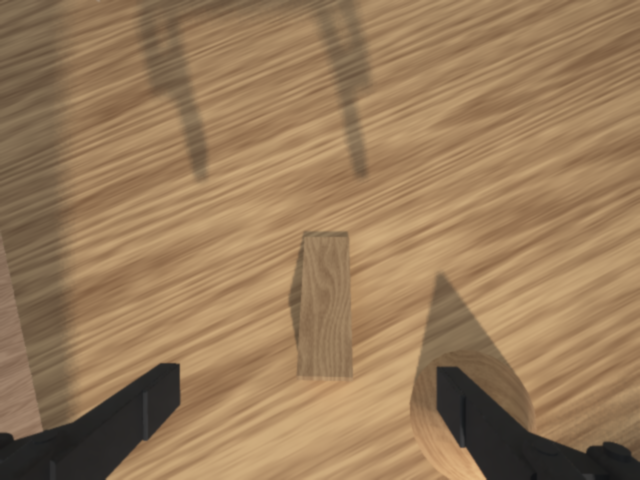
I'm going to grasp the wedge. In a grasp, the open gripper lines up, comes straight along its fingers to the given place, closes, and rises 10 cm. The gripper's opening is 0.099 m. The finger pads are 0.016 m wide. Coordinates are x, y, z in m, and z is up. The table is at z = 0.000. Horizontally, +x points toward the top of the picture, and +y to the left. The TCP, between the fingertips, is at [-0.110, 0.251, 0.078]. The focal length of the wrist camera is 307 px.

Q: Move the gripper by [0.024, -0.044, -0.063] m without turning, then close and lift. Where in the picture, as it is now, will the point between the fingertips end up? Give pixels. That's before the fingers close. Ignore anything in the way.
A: [387, 321]

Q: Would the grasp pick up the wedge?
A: No

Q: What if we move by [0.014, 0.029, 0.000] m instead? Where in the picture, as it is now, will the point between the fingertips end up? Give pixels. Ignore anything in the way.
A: [233, 348]

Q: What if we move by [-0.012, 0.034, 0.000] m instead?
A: [217, 418]

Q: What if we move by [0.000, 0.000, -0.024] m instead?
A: [310, 374]

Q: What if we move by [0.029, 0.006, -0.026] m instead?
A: [298, 311]

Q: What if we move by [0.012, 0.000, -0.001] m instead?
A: [306, 353]

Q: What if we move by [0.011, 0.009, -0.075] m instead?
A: [302, 342]

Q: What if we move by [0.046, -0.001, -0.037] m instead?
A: [314, 279]

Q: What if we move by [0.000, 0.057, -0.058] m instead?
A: [216, 364]
